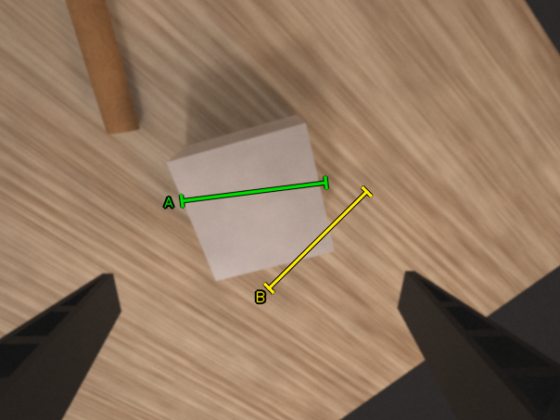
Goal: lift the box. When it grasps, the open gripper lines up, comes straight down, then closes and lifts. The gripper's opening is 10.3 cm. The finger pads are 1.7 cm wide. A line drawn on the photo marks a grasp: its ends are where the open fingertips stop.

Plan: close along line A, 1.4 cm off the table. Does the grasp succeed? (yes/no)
yes
